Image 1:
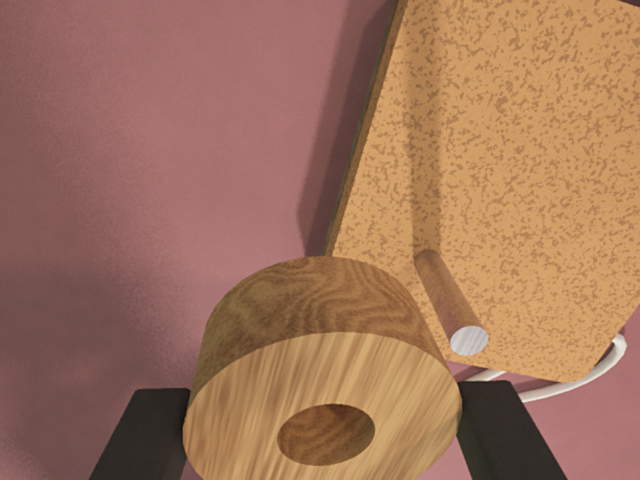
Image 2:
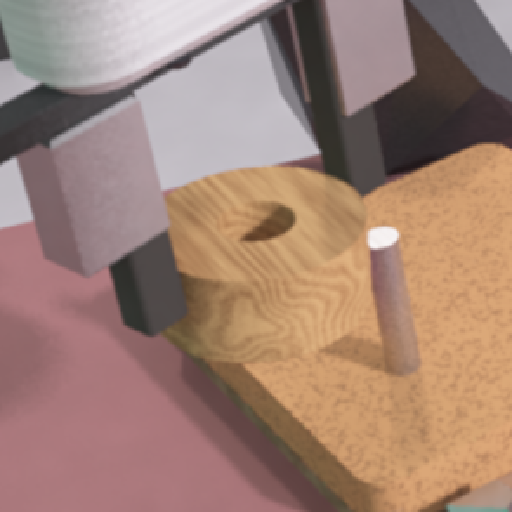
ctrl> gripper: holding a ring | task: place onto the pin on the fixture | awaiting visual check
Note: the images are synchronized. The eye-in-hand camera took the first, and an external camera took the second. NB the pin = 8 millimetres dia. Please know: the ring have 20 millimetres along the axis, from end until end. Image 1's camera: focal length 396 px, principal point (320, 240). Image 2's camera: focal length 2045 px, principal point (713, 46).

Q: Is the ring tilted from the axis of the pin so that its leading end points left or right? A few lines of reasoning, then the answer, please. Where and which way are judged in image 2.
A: Leading end at (263, 301)
10 mm back along its center line: (259, 261)
If it were straight, that would be at (254, 262)
The difference has a component of 5.5 px right
At about 4.91 px/mm, that's 5.5 / 4.91 = 1.1 mm
Its rear end leans asin(1.1 / 10) = 6° that way, so its leading end points left
=> Left

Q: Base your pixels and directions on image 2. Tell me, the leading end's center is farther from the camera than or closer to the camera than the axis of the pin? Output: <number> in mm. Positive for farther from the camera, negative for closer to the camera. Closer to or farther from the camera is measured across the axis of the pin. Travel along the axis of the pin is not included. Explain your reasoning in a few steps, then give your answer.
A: Image 2: leading end at (263, 301), pin at (380, 237)
Image 1: leading end at (315, 348), pin at (469, 341)
Let g be the gap along the axis, d the offset away from image 2's camera, and s the offset to the right in image 2
s ≈ -27.0 mm
In image 2 it looks -8.3 mm out along the axis: 0.85 g + 0.53 d + 0.02 s = -8.3
In image 1 it looks -28.2 mm across the axis (right is positive): 0.92 d + 0.4 s = -28.2
Solving: g = 2.7 mm, d = -18.9 mm
=> -18.9

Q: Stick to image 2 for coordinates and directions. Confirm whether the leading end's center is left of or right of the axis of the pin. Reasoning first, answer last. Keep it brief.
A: Leading end at (263, 301), pin at (380, 237)
Gap along the axis ≈ 2.7 mm
Pushed straight on, it lands at (265, 311)
Its miss has a component of 127.0 px left
Scale that way ≈ 4.7 px/mm
Offset = 127.0 / 4.7 = 27.0 mm
=> Left
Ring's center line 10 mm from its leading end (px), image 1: (320, 387)
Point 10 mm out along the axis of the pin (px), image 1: (487, 375)
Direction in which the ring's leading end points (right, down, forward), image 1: [-0.10, -0.49, 0.86]
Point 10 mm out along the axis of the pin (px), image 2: (373, 199)
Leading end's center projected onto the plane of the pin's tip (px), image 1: (315, 339)
